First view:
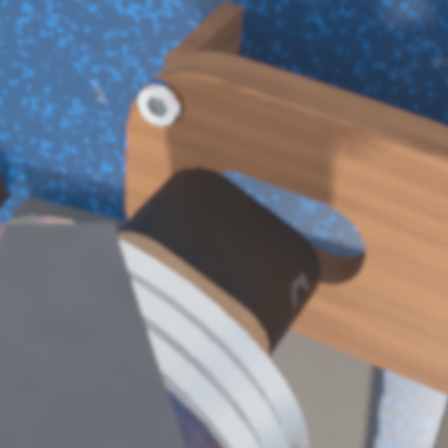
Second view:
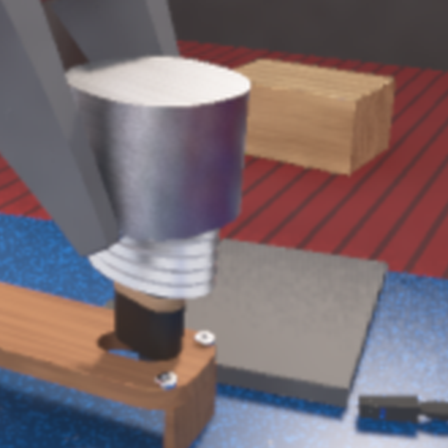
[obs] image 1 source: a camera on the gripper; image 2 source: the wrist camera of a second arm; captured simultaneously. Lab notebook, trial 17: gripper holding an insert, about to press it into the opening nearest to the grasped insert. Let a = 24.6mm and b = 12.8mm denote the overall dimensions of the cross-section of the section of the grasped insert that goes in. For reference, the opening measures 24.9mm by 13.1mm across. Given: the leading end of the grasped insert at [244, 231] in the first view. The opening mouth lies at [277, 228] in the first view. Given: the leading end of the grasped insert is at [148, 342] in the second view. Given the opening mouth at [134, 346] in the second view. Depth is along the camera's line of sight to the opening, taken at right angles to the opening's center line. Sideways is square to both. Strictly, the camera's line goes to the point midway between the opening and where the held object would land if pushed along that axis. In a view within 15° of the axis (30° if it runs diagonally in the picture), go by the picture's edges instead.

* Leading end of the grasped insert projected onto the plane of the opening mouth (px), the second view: [148, 347]
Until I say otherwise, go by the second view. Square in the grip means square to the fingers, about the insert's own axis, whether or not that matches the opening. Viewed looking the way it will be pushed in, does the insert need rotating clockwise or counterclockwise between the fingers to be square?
counterclockwise
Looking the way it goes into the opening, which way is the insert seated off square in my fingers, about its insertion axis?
Clockwise
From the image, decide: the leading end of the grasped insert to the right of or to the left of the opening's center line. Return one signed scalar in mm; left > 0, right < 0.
-4.0
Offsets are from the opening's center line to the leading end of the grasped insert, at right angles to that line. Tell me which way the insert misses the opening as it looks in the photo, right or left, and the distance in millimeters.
Right, 4.0 millimeters
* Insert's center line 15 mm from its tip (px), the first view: [190, 296]
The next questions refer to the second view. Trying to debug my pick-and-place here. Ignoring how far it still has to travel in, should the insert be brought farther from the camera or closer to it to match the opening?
Farther
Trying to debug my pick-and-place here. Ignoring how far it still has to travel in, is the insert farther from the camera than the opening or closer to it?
Closer
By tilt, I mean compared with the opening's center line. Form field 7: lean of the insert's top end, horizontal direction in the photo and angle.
Right, 1.6°
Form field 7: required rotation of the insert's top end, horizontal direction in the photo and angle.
Left, 1.6°
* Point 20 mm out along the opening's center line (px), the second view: [134, 286]
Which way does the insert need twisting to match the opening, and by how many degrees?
Counterclockwise, 19.9°
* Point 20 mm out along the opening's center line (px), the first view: [211, 320]
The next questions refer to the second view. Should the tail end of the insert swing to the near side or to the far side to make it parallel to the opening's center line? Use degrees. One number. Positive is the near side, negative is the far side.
-1.4
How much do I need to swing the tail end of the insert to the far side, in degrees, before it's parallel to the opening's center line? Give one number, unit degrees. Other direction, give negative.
+1.4
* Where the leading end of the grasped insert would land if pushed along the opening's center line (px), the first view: [249, 224]
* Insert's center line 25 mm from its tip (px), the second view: [150, 267]
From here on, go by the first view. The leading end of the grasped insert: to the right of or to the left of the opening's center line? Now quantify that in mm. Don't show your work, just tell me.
3.3 mm left
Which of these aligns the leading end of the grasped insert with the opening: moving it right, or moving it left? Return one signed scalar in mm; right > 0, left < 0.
+3.3
